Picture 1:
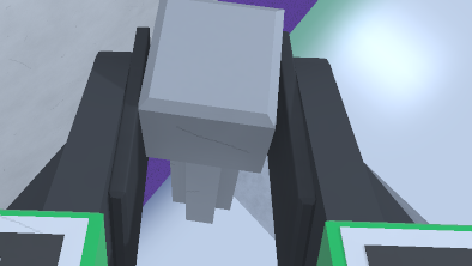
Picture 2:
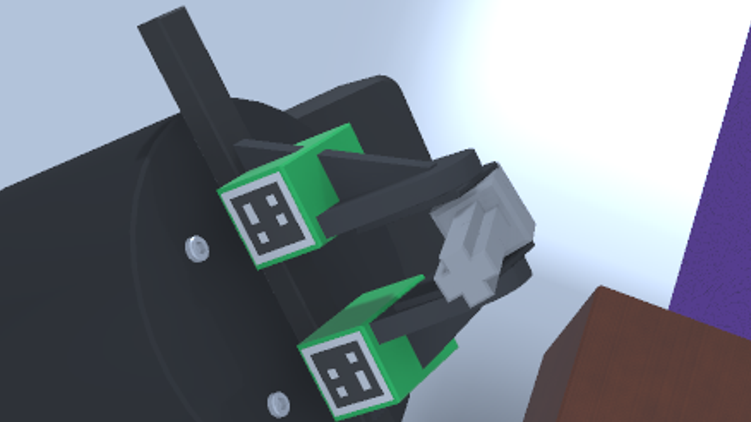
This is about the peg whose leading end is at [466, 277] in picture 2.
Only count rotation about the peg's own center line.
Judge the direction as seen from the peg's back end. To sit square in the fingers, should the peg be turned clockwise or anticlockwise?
anticlockwise
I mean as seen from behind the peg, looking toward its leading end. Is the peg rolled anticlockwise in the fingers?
no
